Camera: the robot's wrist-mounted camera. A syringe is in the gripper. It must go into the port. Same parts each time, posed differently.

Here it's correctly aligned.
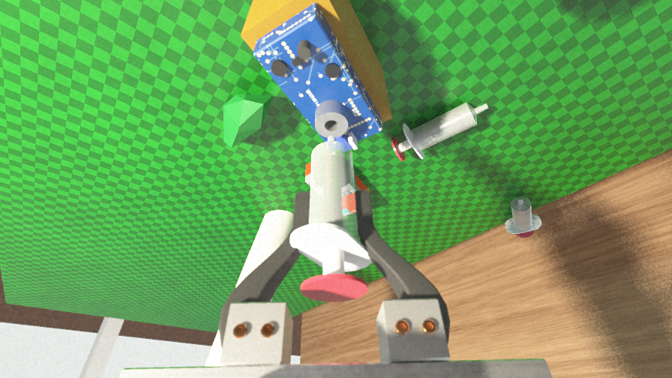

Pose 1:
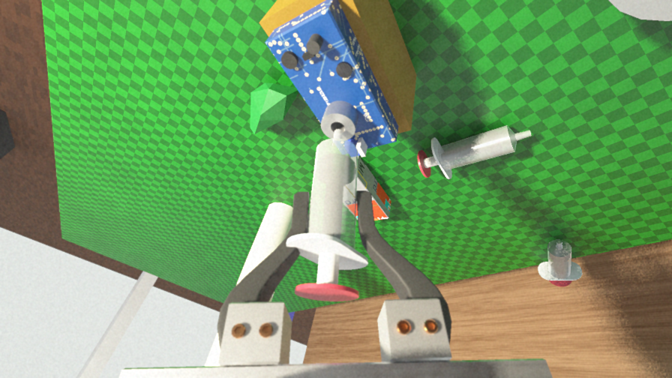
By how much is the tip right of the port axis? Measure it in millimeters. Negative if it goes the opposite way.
1

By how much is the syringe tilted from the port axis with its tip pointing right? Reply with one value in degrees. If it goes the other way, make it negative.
-10

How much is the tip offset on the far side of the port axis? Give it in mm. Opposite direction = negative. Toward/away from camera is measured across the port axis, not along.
0

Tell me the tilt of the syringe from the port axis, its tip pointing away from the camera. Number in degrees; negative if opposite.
-6

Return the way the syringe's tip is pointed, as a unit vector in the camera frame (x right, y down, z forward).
[0.06, -0.86, 0.50]
